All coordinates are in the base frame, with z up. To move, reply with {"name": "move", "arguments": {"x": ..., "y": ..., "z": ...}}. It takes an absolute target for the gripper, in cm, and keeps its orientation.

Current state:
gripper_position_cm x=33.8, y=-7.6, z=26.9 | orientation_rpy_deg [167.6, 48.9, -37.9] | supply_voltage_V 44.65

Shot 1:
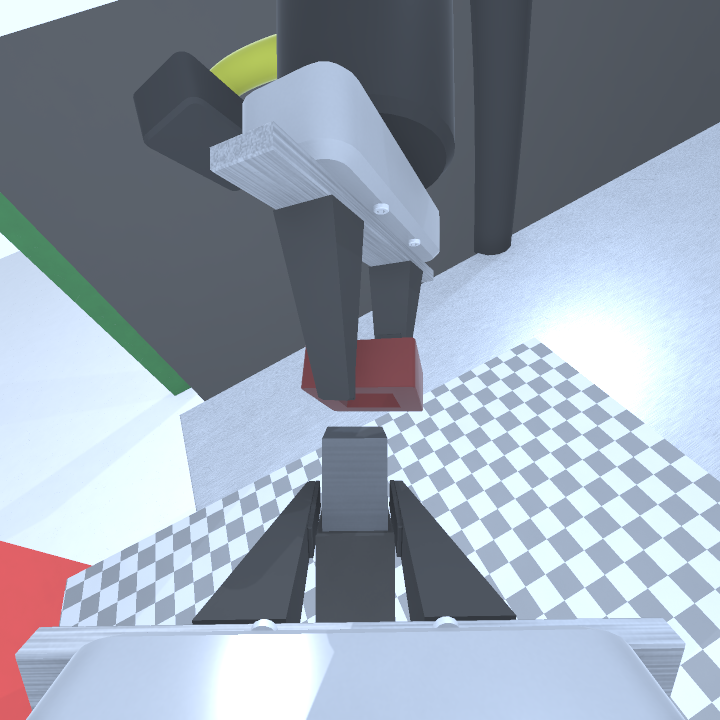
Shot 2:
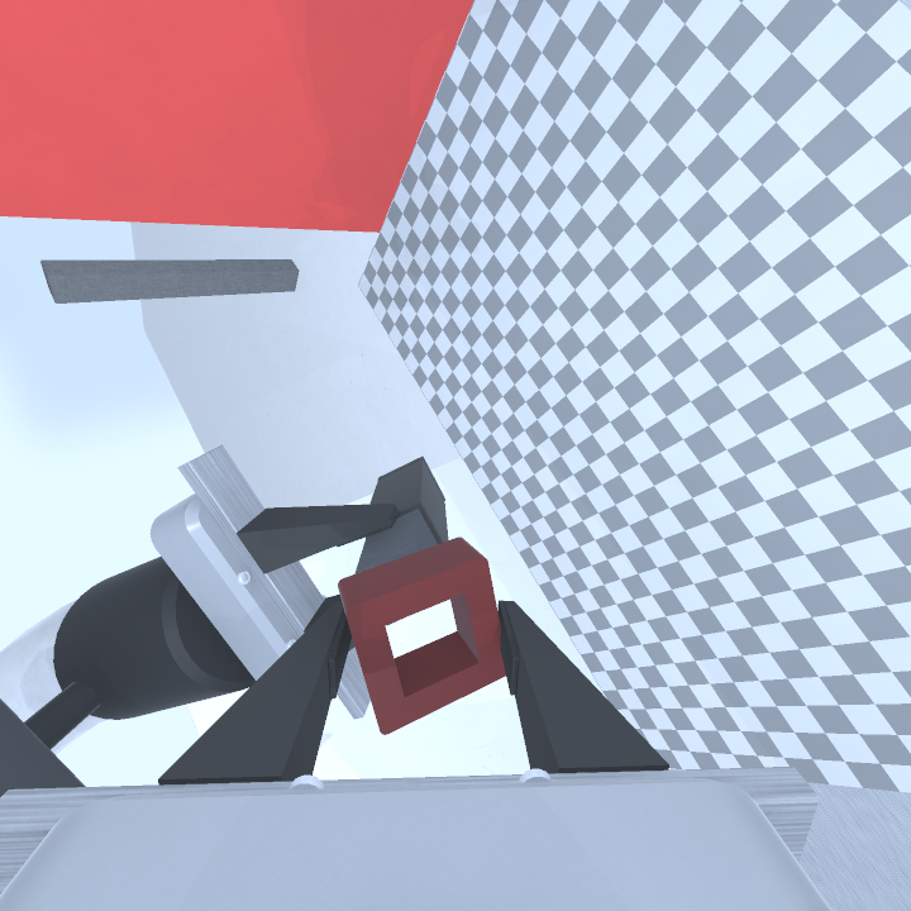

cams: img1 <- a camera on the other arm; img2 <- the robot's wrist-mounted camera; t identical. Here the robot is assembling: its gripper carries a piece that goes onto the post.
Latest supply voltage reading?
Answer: 44.65 V
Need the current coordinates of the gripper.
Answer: x=33.8, y=-7.6, z=26.9
